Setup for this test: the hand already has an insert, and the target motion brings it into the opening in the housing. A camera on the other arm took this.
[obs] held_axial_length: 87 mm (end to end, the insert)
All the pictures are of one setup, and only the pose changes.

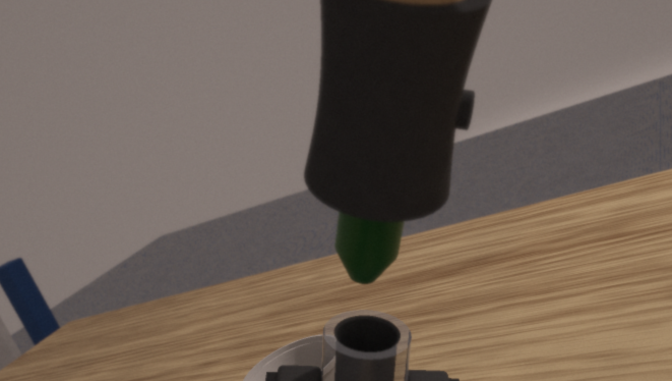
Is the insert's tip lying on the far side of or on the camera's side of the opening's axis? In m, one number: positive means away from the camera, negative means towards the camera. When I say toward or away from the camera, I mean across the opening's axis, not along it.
-0.002
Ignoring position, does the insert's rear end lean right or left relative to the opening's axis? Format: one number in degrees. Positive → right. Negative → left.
4
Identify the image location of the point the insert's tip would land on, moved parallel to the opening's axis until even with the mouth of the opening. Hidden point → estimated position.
(358, 337)
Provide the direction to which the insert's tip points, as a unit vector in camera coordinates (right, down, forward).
[-0.10, 0.82, 0.56]
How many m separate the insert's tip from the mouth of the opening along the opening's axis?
0.014 m

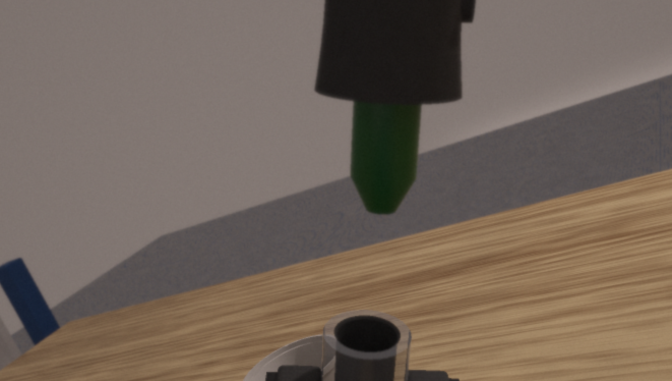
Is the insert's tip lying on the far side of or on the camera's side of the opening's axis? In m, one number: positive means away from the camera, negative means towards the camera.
-0.002
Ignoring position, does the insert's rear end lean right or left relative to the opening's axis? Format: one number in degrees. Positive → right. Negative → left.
-1
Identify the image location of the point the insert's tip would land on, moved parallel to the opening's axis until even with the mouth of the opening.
(371, 339)
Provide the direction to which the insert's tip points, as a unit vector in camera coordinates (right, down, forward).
[-0.04, 0.95, 0.31]
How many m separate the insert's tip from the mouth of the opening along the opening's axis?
0.027 m

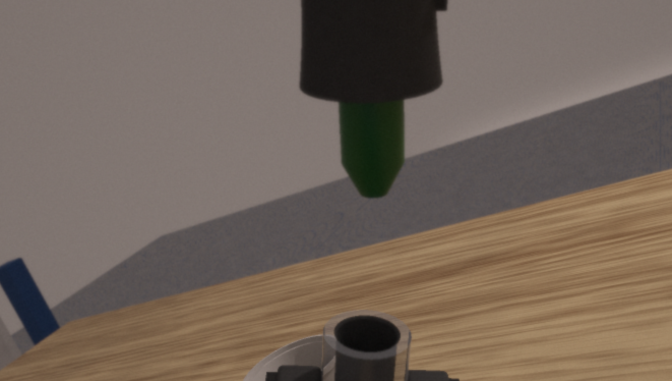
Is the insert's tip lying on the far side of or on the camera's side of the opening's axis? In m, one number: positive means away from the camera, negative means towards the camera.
0.005
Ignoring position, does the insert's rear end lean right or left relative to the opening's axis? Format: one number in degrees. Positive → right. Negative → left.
-5
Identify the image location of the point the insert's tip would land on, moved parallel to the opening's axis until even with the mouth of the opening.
(365, 320)
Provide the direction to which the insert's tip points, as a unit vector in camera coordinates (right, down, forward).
[0.05, 0.90, 0.43]
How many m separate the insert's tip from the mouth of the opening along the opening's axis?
0.028 m

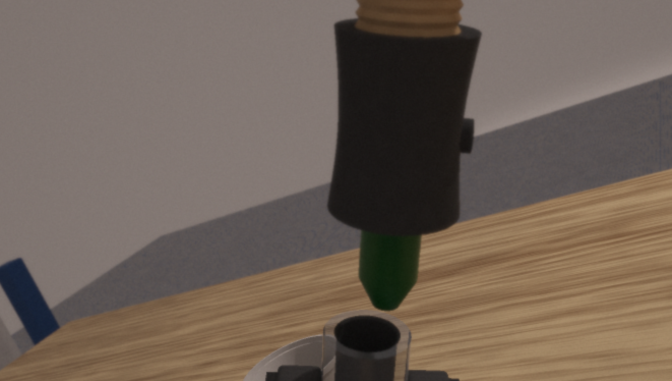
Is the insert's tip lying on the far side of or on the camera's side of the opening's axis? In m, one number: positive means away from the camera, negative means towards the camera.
0.004
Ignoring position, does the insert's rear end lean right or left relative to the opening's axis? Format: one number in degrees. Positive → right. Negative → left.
0
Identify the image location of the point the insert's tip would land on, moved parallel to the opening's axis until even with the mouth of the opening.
(384, 322)
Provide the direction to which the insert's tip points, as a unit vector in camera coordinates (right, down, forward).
[-0.04, 0.92, 0.39]
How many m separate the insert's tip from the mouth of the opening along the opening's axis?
0.004 m

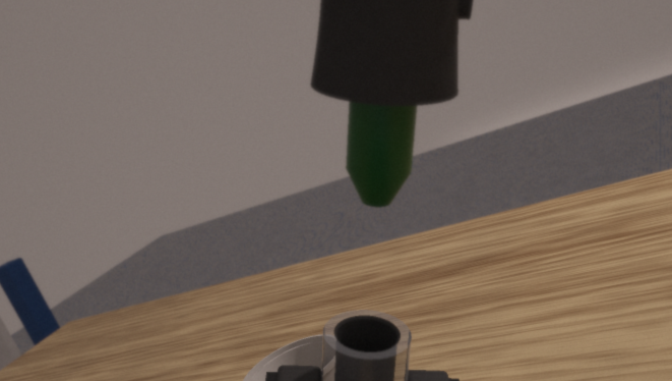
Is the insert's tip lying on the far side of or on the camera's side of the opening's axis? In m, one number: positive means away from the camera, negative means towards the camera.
0.000
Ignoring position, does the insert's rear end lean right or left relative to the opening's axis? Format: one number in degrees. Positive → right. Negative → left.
0
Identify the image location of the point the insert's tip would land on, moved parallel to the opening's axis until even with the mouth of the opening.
(367, 333)
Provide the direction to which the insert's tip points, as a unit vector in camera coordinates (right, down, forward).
[-0.04, 0.92, 0.39]
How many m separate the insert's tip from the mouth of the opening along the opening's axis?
0.028 m
